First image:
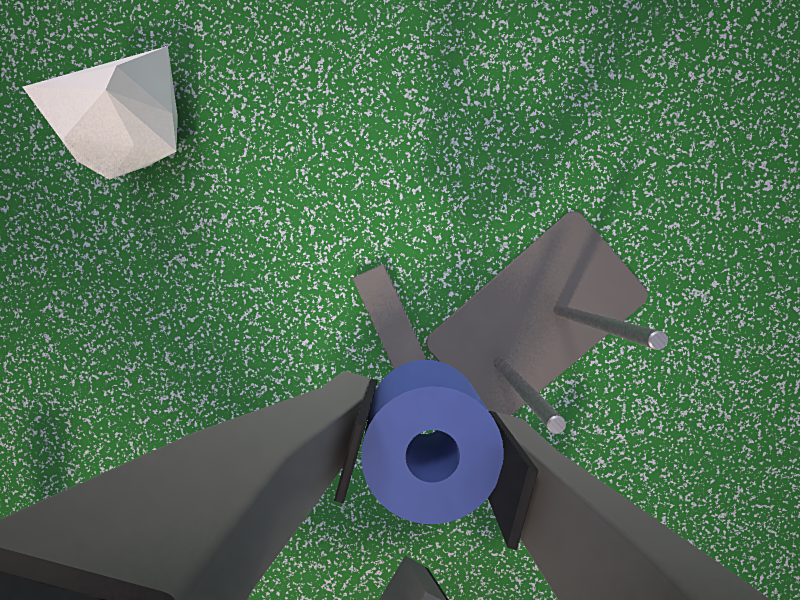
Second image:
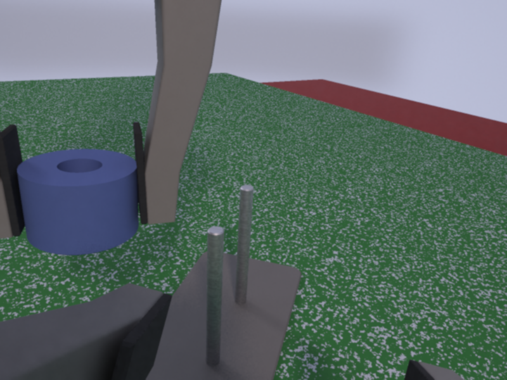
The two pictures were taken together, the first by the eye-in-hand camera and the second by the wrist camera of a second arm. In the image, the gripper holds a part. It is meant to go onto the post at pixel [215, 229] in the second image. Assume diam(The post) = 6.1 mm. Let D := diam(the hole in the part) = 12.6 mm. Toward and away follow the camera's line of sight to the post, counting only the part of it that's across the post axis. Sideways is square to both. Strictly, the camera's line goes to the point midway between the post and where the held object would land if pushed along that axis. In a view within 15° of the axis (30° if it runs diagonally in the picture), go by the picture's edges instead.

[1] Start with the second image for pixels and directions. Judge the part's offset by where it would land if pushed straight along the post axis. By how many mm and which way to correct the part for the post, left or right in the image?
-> 43.3 mm right

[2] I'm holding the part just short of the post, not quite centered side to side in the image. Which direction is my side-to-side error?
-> Leftward.

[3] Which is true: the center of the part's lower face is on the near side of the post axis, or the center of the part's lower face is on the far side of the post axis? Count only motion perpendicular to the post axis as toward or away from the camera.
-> Near side

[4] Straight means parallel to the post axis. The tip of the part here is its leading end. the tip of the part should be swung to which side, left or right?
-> right

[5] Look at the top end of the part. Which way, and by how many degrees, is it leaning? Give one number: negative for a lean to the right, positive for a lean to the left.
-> -2°

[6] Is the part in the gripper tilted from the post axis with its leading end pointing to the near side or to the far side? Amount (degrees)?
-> Near side, 1 degree

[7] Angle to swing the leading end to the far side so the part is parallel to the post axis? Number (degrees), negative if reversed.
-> 1

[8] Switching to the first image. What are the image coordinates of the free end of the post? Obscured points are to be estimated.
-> (557, 425)

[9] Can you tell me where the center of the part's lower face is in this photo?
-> (424, 413)

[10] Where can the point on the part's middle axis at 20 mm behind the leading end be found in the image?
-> (432, 453)

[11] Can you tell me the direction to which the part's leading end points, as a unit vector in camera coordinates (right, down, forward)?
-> [-0.02, -0.06, 1.00]

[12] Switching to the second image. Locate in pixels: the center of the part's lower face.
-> (85, 228)

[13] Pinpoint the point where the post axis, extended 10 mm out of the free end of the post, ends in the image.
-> (216, 205)

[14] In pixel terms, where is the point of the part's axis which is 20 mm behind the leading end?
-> (80, 169)

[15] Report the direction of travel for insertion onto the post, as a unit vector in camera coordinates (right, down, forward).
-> [-0.06, 0.91, 0.41]

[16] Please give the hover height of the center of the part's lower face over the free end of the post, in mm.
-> 8.0 mm

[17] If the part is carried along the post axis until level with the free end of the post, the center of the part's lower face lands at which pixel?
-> (88, 249)

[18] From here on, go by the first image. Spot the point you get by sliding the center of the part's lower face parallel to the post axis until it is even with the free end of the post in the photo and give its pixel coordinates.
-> (423, 401)
